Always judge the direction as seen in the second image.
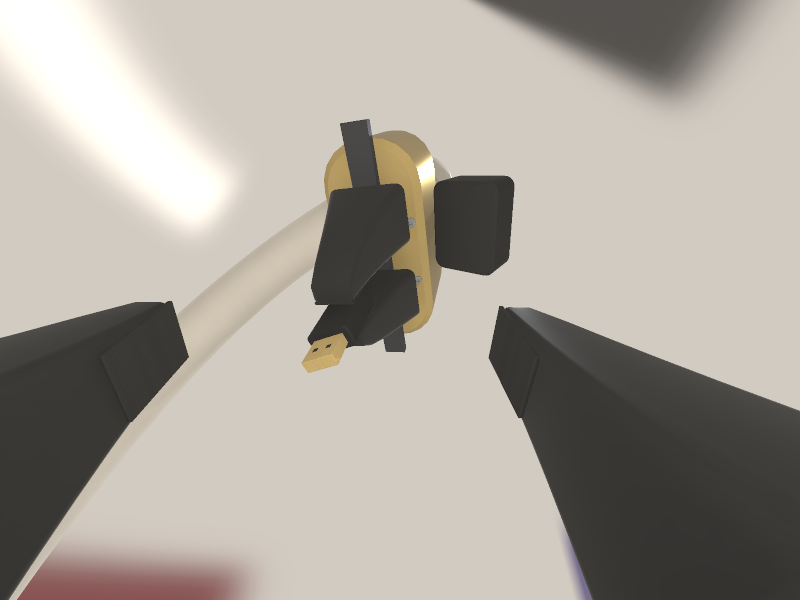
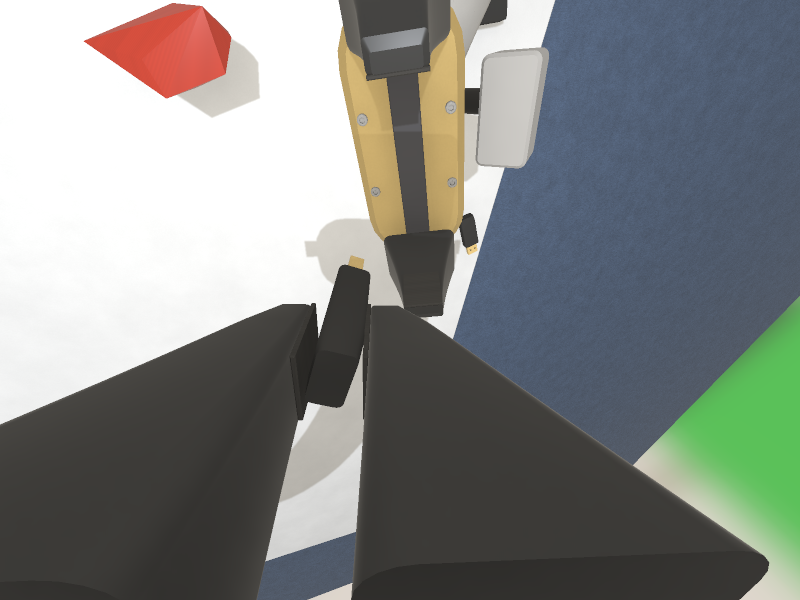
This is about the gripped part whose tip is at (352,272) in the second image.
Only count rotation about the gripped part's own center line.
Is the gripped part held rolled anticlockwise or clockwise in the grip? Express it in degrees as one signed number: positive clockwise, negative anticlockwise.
16
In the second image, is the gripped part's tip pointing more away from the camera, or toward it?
away
